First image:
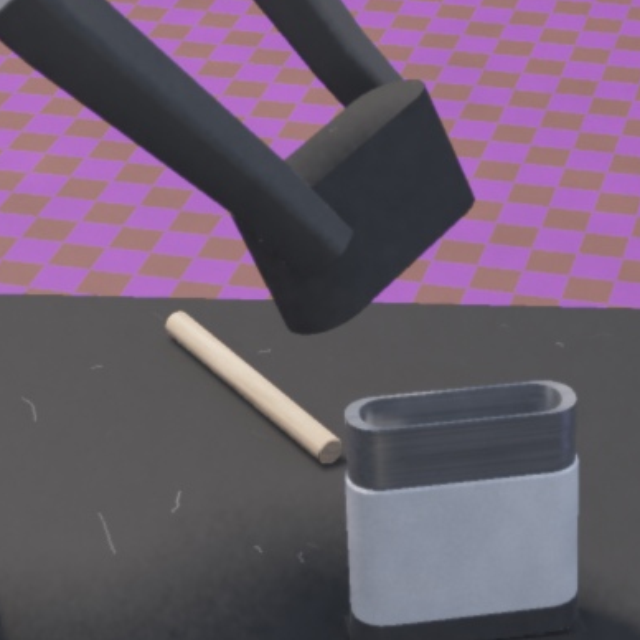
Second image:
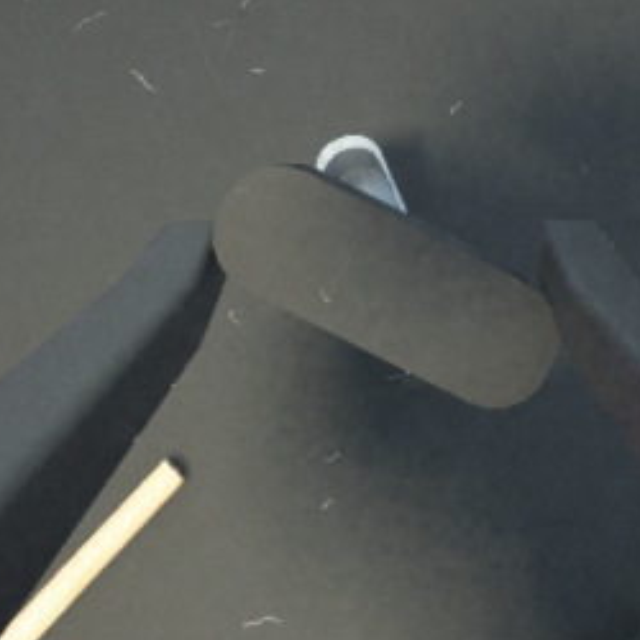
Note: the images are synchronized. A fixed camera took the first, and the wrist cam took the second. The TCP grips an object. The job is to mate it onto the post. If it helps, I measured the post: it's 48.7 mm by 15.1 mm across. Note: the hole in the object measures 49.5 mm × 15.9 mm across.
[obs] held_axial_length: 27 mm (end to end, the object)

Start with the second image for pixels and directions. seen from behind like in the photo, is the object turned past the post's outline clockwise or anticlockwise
anticlockwise
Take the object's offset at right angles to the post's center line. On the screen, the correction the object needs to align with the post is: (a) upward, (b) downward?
(a) upward
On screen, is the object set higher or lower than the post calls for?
lower
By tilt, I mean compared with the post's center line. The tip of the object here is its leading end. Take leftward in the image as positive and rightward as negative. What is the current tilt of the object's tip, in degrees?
6°
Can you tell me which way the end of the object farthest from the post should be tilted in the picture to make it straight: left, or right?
Left
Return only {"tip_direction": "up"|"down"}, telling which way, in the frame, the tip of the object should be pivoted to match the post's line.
{"tip_direction": "down"}
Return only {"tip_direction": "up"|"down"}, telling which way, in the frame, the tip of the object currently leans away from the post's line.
{"tip_direction": "up"}
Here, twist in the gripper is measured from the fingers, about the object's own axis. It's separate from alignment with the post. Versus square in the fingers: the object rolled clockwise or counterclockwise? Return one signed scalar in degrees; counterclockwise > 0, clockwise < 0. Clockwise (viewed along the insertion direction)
-26
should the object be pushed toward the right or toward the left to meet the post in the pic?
toward the left
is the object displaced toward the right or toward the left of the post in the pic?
toward the right
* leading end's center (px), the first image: (383,261)
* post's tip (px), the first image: (461,405)
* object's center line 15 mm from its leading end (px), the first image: (353,197)
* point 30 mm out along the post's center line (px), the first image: (458,272)
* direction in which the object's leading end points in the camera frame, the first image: [0.37, 0.81, 0.45]
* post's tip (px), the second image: (378,234)
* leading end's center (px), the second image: (385,262)
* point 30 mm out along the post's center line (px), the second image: (359,190)
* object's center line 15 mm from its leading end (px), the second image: (385,274)
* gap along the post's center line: 34 mm
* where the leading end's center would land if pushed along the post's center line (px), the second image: (402,300)
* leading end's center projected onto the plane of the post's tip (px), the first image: (389,410)
